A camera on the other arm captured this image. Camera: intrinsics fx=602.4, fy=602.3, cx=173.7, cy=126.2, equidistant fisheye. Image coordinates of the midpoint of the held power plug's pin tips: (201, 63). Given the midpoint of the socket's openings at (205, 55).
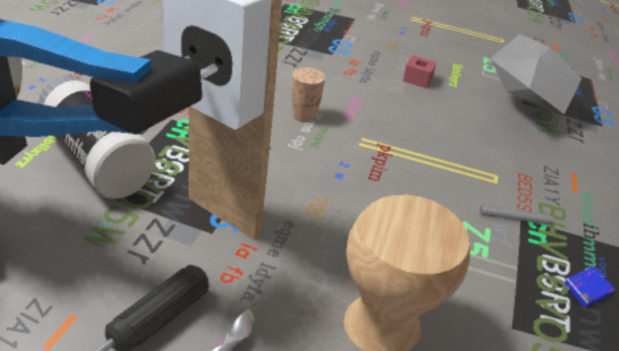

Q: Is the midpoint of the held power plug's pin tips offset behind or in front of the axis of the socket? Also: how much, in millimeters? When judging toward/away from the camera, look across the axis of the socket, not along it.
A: 0 mm
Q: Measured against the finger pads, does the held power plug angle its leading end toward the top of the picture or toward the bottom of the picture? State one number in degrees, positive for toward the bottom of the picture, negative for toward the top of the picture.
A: 0
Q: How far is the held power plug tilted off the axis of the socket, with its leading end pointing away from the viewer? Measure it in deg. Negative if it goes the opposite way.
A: 0
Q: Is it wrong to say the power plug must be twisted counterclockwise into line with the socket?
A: Yes
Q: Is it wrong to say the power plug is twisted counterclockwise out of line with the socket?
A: No
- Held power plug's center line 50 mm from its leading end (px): (129, 98)
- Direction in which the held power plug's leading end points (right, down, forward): [0.72, -0.39, 0.57]
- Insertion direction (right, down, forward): [0.72, -0.39, 0.57]
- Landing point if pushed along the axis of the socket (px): (208, 60)
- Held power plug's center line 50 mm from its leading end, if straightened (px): (129, 98)
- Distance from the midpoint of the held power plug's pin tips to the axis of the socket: 3 mm
